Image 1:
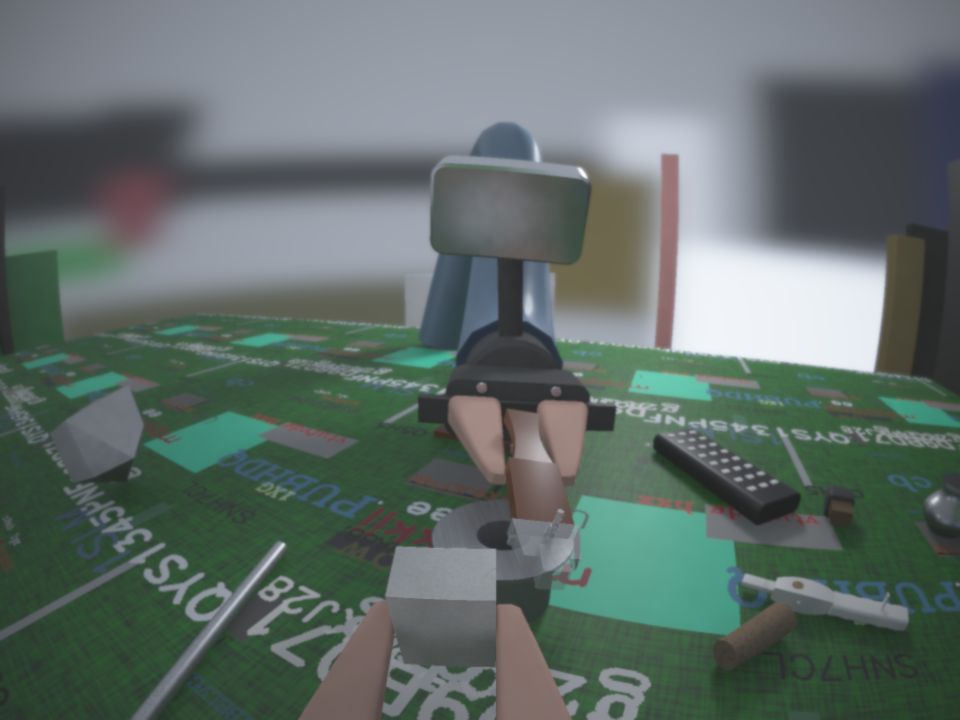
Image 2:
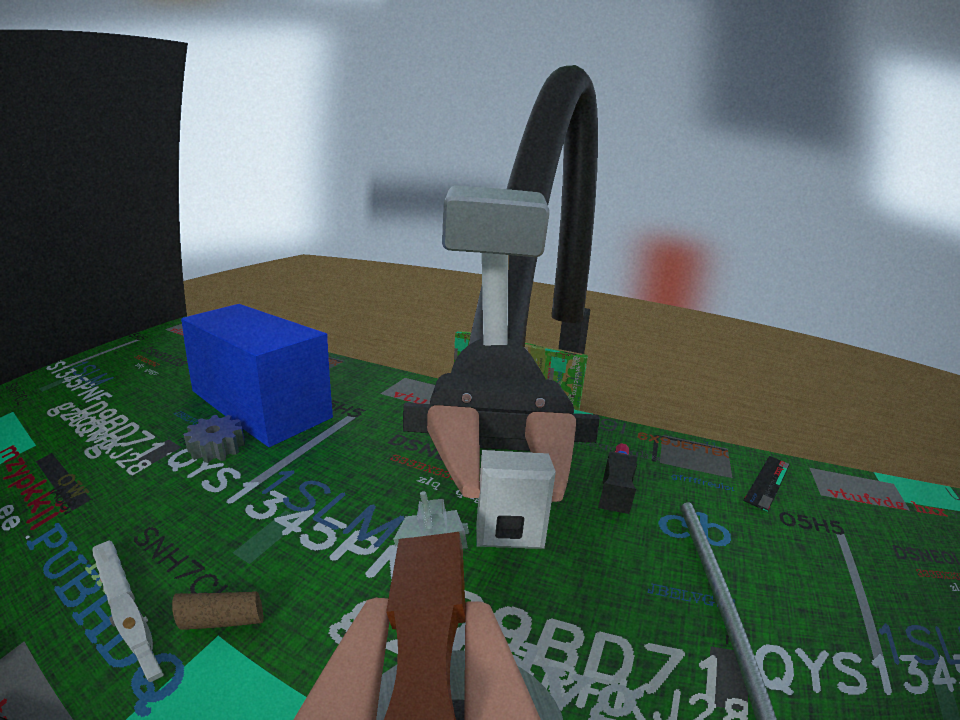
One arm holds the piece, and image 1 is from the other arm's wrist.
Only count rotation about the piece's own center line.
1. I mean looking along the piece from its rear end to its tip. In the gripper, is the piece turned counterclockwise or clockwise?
counterclockwise

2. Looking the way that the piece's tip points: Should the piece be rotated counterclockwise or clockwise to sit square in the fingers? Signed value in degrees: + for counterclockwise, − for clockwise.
-9

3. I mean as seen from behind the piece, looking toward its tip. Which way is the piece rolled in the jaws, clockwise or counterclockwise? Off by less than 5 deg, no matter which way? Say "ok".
counterclockwise
